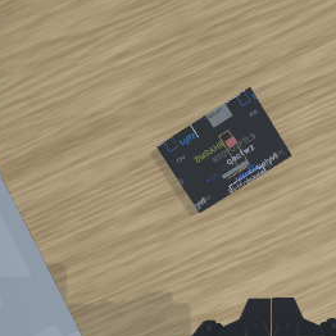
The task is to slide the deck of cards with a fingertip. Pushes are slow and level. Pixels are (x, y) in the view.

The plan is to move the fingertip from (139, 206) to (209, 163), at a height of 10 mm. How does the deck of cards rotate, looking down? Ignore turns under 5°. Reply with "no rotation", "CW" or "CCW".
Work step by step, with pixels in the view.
In the view, it goes mostly right.
The center of mass is at (225, 151).
The push's line passes through the center of mass.
Pushing right, through the center of mass, slides it with almost no turn.
Answer: no rotation
